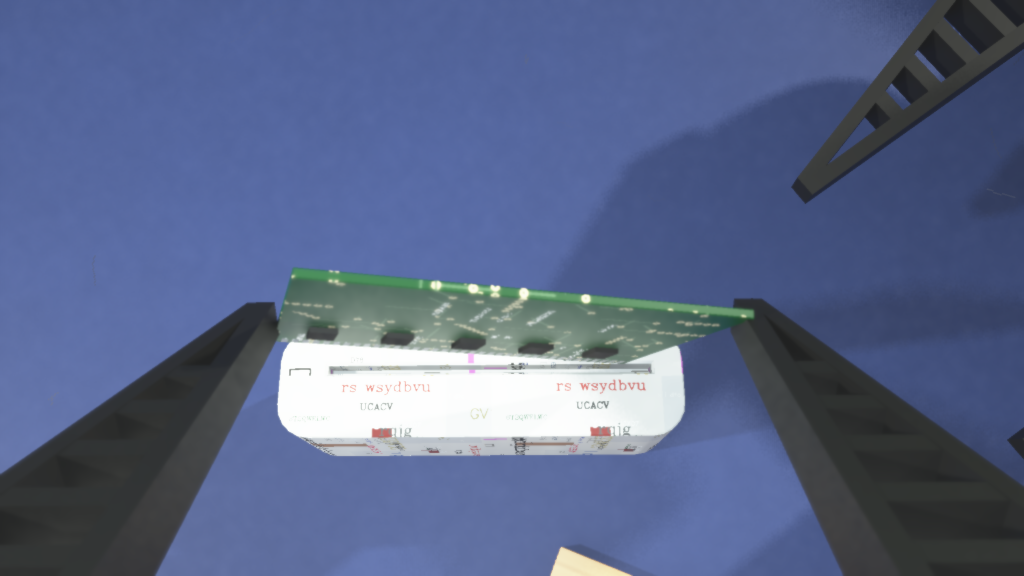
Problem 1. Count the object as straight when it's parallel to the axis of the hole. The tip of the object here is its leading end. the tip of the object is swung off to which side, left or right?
left

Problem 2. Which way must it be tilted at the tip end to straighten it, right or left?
right

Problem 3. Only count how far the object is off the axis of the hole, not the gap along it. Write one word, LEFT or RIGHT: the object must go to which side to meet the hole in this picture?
RIGHT

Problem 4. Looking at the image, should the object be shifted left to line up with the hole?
No

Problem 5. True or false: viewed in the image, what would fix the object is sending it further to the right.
True

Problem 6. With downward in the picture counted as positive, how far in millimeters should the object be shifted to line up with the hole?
-0.9 mm

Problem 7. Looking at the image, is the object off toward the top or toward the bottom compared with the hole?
It's off toward the bottom of the image.

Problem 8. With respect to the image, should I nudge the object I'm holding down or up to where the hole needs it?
up

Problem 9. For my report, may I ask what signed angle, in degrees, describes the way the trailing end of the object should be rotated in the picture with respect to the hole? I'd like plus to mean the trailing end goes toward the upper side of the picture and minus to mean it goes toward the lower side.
+4.3°

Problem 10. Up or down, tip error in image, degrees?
Up 4.3°

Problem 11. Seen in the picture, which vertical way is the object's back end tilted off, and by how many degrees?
Down, 4.3°
